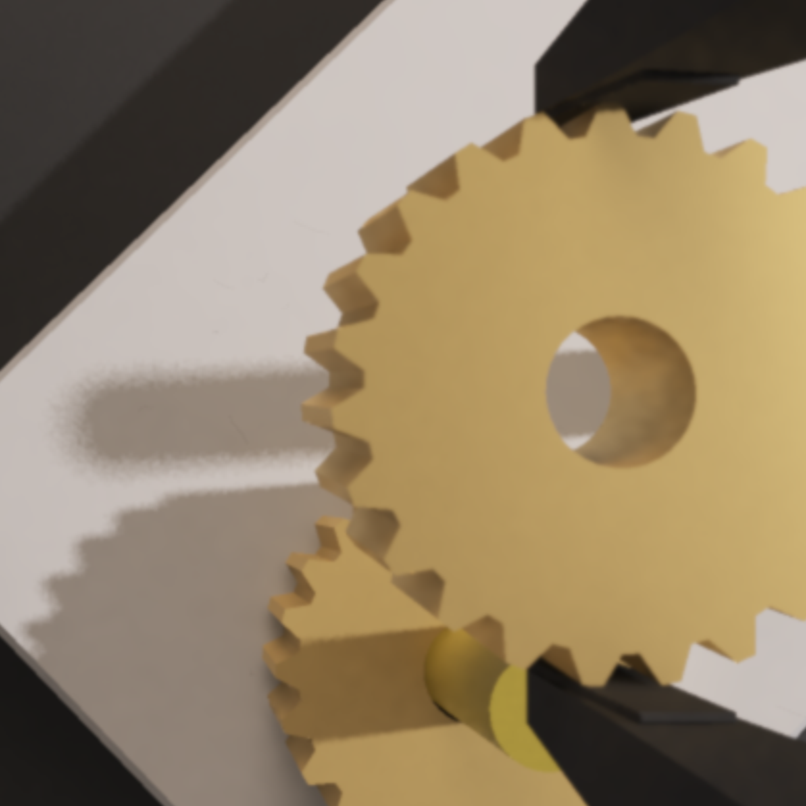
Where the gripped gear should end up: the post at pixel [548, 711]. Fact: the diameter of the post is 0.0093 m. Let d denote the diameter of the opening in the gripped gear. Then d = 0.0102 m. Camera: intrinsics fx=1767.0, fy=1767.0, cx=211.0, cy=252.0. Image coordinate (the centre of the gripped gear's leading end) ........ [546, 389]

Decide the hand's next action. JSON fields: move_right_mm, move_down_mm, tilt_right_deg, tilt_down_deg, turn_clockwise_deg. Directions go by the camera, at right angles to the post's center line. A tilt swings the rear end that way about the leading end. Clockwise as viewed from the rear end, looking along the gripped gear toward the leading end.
{"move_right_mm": 0.5, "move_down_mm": 25.2, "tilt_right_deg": -1, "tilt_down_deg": -4, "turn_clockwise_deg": 0}

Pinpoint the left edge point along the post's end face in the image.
[489, 712]

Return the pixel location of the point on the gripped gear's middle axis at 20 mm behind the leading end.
[616, 391]

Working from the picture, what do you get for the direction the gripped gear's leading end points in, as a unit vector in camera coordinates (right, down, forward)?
[-0.05, 0.07, 1.00]

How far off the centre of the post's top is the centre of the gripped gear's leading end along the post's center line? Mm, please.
Hard to tell from nearly end-on: probably 2 to 17 mm. A look from the side would settle it.

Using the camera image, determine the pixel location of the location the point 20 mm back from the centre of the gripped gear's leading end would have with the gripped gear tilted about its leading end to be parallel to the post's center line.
[613, 372]

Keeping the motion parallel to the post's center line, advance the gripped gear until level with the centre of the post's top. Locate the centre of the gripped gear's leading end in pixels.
[533, 393]
